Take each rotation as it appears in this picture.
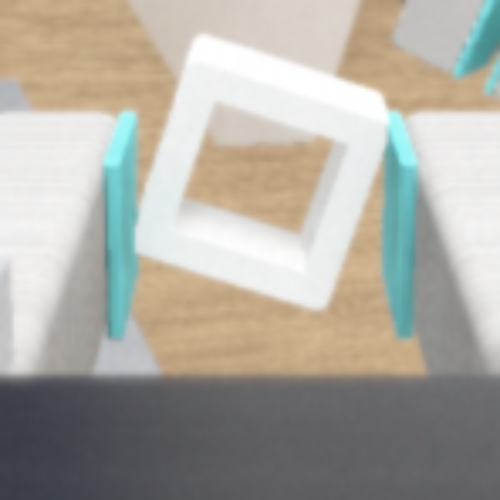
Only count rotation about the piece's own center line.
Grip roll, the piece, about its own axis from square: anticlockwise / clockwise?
clockwise
